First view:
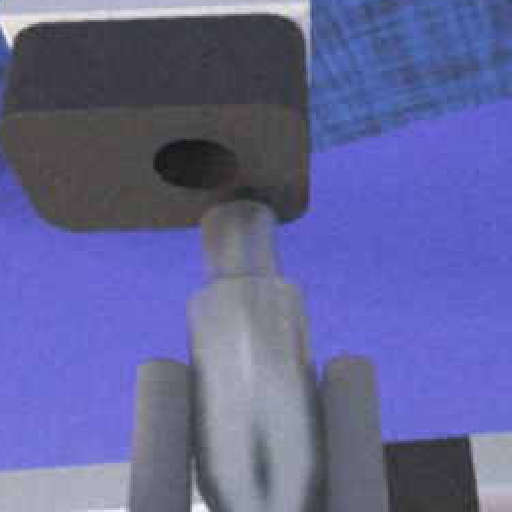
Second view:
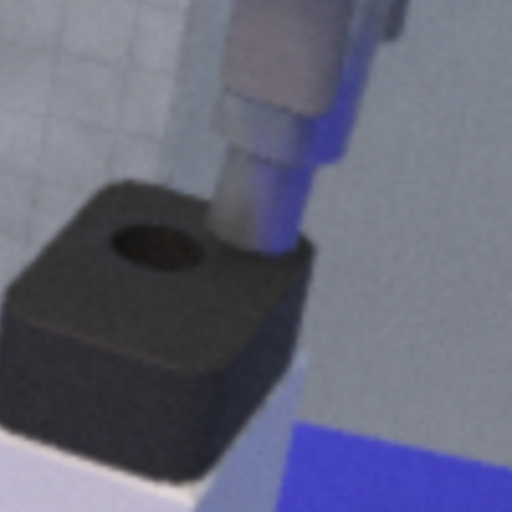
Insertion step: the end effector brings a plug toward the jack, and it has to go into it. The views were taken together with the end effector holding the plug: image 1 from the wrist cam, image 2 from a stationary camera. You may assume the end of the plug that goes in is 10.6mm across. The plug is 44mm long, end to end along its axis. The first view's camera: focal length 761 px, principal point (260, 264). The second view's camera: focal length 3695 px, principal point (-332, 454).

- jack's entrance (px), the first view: (195, 164)
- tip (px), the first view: (237, 211)
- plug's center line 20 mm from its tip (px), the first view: (250, 345)
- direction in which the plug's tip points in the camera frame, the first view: [-0.09, -0.89, 0.45]
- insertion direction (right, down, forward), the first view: [-0.01, -0.87, 0.49]
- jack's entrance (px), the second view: (157, 247)
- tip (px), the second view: (247, 243)
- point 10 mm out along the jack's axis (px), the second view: (171, 171)
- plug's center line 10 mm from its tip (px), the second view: (269, 165)
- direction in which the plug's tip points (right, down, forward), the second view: [-0.17, 0.86, 0.49]
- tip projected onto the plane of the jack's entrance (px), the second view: (245, 254)
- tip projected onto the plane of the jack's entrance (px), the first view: (237, 202)

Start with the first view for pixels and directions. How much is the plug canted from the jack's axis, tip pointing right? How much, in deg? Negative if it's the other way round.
-5

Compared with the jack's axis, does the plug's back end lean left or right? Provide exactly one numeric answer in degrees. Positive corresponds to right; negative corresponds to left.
5

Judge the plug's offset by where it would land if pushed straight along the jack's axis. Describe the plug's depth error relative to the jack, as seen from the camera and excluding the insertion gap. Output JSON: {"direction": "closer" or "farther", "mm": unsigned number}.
{"direction": "farther", "mm": 8}

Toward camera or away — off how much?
8 mm away from the camera.

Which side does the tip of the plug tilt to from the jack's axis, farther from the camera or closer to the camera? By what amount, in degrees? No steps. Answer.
2° closer

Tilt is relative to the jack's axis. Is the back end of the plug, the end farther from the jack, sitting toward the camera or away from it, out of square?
Away from it

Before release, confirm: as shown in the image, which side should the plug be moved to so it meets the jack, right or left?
Left

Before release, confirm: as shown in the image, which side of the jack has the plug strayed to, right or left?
Right

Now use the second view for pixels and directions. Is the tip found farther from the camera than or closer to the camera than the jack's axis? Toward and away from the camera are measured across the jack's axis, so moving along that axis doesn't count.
farther

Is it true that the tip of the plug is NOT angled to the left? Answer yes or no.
no
